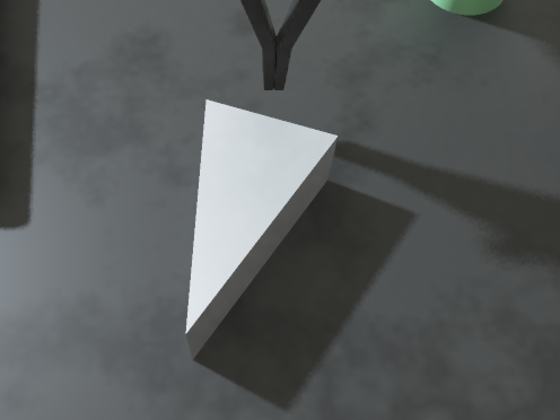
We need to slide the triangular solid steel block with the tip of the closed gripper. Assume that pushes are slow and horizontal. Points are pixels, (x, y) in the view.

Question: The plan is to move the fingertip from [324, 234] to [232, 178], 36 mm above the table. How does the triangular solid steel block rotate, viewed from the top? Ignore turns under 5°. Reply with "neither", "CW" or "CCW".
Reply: neither
